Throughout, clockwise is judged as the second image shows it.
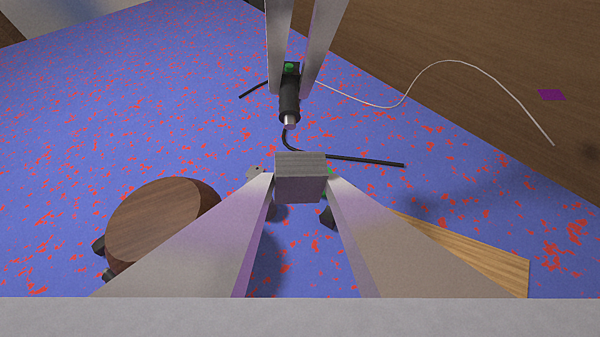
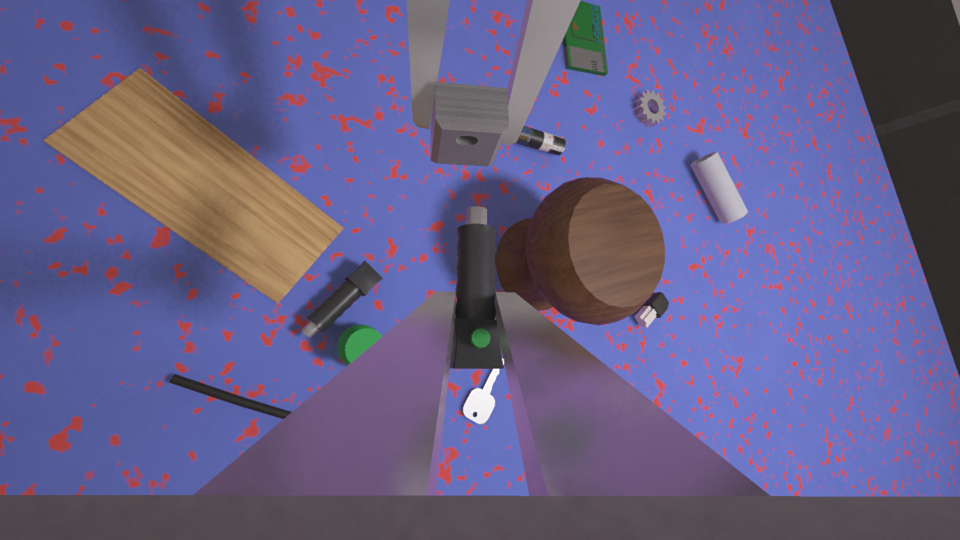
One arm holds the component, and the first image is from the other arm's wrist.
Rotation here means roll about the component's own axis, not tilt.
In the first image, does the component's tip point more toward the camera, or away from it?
Toward
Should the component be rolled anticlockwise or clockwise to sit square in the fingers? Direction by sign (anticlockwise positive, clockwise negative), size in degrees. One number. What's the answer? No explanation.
8
